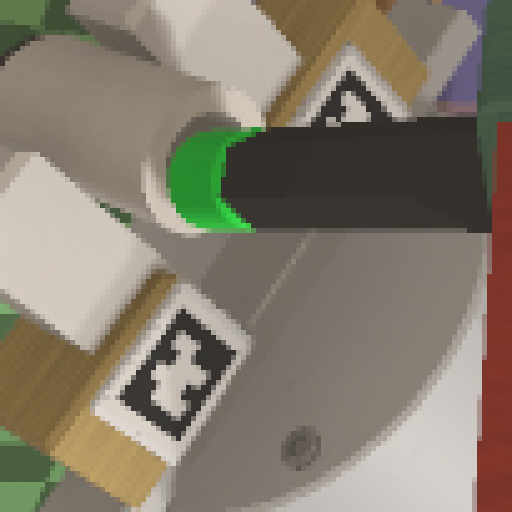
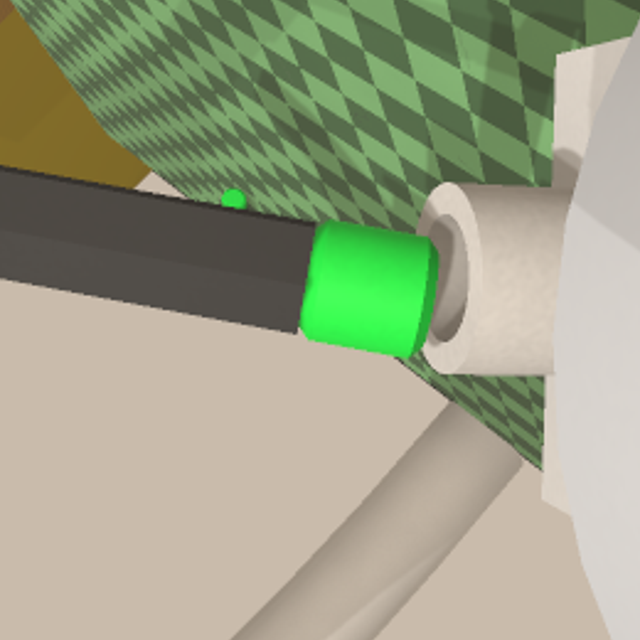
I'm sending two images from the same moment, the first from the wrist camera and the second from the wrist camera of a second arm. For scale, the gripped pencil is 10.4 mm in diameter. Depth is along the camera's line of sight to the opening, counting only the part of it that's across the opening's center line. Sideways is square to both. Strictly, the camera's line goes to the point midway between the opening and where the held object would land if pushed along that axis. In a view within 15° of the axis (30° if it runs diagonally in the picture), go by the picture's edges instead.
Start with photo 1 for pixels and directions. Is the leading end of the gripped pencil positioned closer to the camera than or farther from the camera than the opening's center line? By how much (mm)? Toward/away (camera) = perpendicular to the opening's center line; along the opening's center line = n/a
0 mm
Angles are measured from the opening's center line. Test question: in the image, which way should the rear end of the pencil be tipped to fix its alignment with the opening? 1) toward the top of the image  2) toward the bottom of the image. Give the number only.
2
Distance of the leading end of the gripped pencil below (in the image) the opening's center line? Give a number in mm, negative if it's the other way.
2
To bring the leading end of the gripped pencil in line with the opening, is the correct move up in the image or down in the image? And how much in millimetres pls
up, 2 mm
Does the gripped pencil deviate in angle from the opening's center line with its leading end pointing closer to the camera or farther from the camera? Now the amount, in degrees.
farther, 12.4°
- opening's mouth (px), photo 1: (207, 160)
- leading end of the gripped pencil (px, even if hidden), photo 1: (207, 180)
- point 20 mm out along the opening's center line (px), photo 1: (333, 207)
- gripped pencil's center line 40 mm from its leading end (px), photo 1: (445, 172)
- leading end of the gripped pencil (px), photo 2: (429, 299)
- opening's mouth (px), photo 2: (443, 277)
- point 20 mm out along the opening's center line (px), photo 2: (212, 270)
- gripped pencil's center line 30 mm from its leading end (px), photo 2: (84, 235)
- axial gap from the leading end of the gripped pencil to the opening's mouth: 1 mm
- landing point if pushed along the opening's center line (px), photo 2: (444, 299)
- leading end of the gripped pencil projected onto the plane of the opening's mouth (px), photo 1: (198, 177)
